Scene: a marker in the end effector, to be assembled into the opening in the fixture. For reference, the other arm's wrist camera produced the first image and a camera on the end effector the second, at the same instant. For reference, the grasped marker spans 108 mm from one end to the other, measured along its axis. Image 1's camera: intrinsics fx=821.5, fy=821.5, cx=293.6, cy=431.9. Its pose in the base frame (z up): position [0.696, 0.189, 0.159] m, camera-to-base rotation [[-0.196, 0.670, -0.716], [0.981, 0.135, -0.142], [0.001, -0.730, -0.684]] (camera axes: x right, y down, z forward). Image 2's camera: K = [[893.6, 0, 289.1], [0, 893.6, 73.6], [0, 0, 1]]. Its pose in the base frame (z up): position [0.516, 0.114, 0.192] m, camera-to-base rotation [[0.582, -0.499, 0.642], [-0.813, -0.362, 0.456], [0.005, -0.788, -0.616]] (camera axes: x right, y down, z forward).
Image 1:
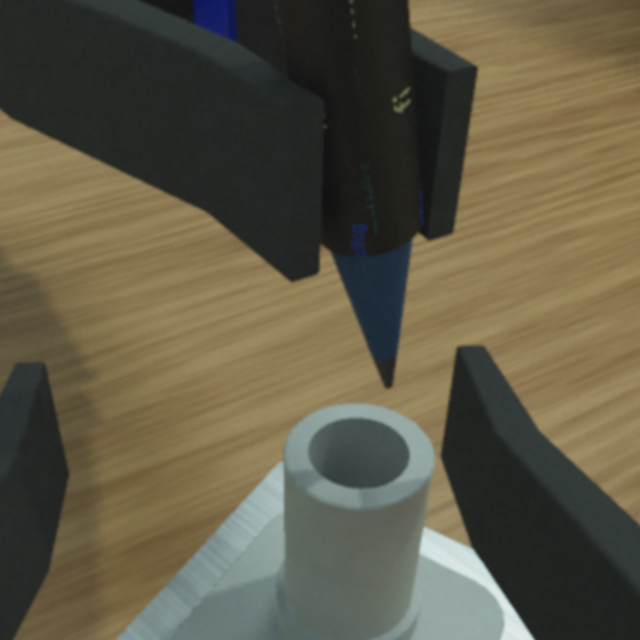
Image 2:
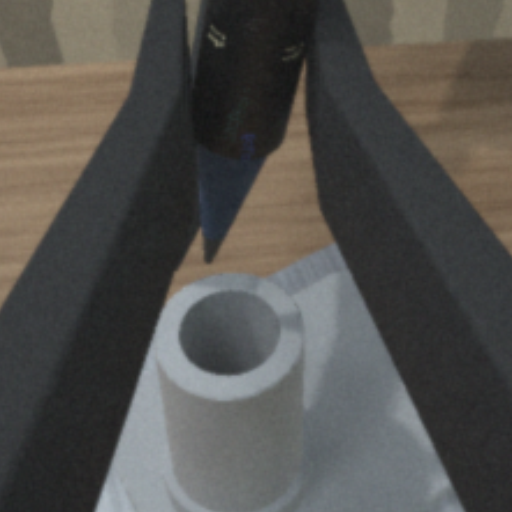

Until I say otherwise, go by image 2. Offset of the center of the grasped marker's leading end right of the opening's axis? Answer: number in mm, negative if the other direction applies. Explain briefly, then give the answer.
Leading end at (208, 260), opening at (229, 331)
Gap along the axis ≈ 16.3 mm
Pushed straight in, it lands at (212, 319)
Its miss has a component of 15.9 px left
Scale that way ≈ 5.54 px/mm
Offset = 15.9 / 5.54 = 2.9 mm
Answer: -2.9
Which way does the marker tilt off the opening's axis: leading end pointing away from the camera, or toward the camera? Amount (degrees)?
away, 1°
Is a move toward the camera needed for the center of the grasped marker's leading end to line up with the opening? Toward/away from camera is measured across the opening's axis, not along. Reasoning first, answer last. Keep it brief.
Image 2: leading end at (208, 260), opening at (229, 331)
Image 1: leading end at (388, 385), opening at (358, 451)
Let g be the gap along the axis, d the offset away from image 2's camera, and s the offset to the right in image 2
s ≈ -2.9 mm
In image 2 it looks 11.9 mm out along the axis: 0.59 g + 0.81 d + 0.01 s = 11.9
In image 1 it looks 11.3 mm out along the axis: 0.72 g - 0.55 d - 0.42 s = 11.3
Solving: g = 16.2 mm, d = 2.9 mm
Answer: yes
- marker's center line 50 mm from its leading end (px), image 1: (352, 94)
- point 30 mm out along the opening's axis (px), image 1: (369, 313)
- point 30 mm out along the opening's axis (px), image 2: (222, 216)
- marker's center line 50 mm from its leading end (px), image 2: (258, 25)
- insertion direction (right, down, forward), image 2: [0.00, 0.79, 0.62]
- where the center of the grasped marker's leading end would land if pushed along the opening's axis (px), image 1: (381, 455)
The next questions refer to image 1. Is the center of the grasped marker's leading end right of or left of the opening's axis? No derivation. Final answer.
right
